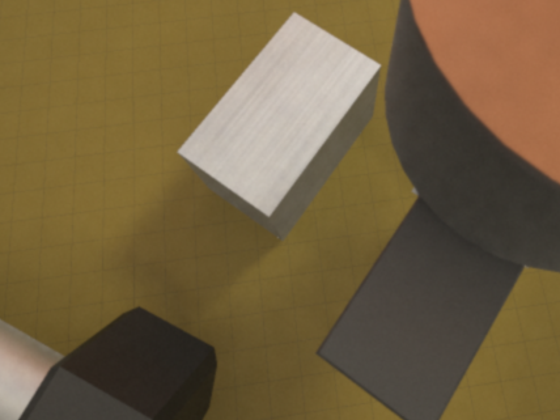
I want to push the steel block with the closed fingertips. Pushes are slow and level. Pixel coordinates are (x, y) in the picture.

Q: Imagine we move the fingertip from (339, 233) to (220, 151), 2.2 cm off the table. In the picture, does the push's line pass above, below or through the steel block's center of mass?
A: Below it

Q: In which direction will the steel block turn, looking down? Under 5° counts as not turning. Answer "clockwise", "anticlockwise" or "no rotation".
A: clockwise
